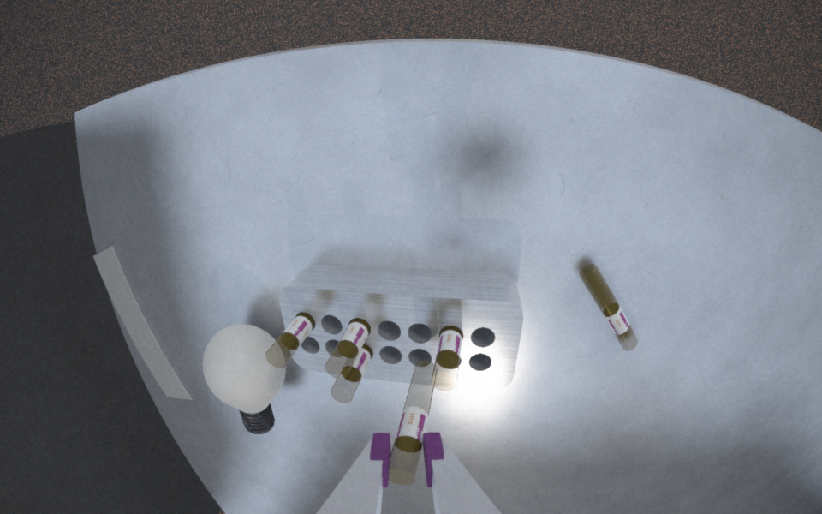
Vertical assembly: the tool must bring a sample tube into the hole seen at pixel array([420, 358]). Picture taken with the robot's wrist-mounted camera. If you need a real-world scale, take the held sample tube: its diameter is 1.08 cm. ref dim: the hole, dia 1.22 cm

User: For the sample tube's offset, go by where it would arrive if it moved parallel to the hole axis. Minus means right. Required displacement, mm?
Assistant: 4.2 mm

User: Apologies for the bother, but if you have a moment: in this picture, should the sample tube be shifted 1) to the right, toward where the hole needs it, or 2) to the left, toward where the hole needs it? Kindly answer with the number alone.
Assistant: 2

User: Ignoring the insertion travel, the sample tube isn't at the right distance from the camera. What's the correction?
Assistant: Move it farther from the camera.

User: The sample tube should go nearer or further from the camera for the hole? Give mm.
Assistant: Further, 6.3 mm.

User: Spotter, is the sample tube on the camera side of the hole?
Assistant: Yes
